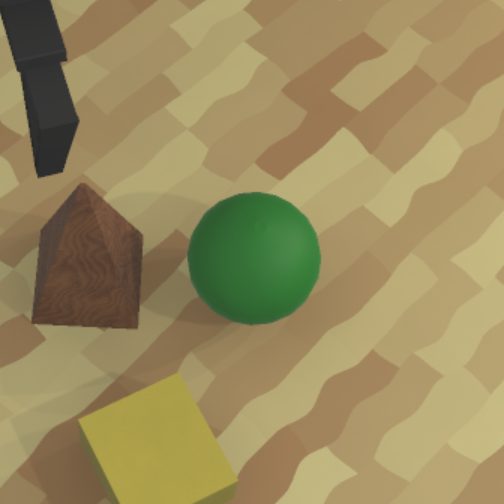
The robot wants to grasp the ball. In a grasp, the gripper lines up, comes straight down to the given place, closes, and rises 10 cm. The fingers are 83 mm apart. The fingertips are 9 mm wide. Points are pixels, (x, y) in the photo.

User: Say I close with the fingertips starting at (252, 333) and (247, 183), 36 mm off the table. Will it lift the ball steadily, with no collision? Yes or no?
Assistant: Yes
